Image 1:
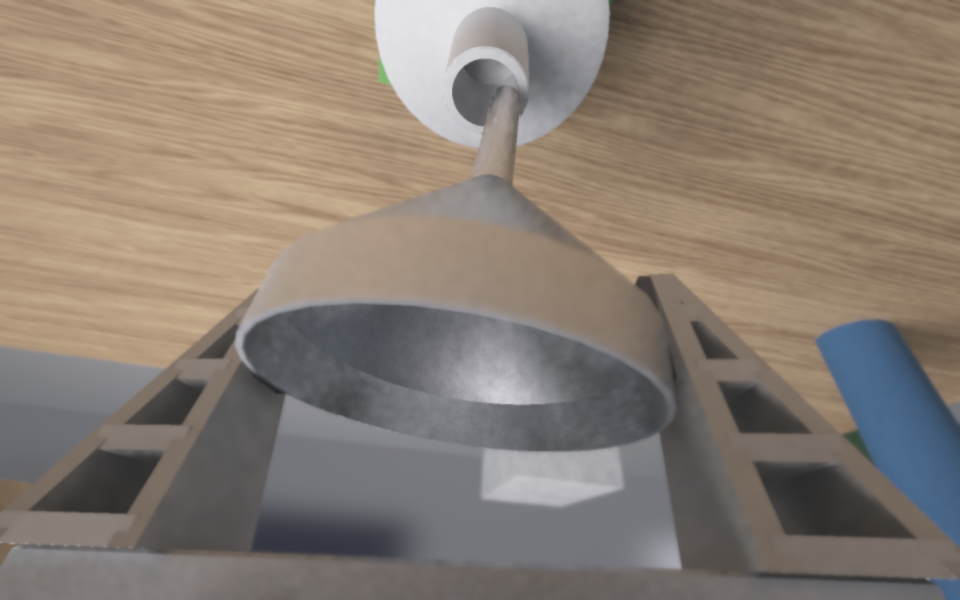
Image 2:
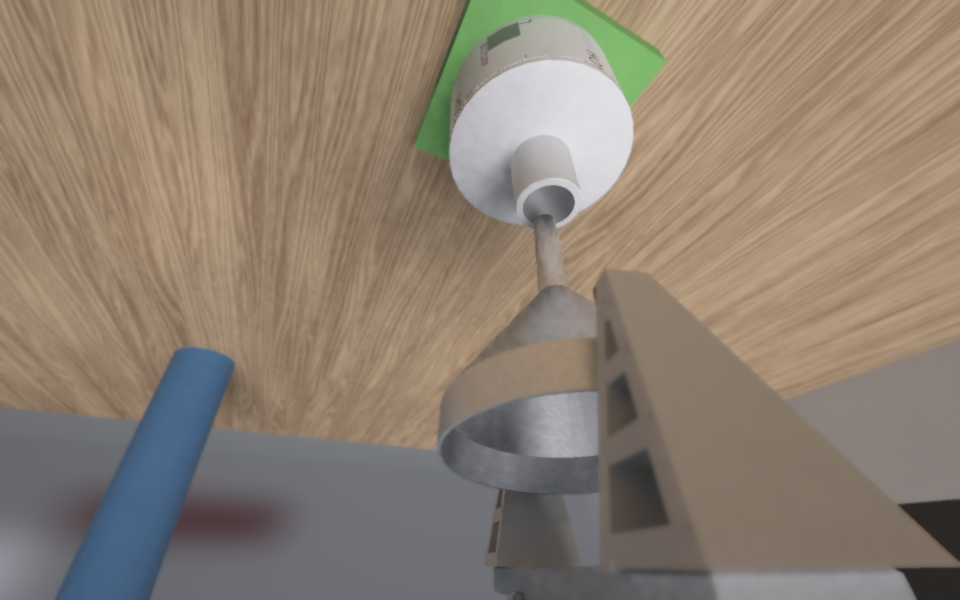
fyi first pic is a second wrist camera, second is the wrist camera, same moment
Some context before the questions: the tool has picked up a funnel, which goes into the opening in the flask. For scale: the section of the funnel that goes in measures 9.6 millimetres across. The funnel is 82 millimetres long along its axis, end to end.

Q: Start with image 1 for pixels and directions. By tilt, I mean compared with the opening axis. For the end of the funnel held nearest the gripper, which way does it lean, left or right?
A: left
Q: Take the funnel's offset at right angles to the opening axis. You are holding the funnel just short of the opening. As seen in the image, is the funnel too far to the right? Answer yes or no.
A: Yes
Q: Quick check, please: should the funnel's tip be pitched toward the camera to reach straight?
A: No
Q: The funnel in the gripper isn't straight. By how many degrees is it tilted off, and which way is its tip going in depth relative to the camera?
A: 3.6°, tip toward the camera
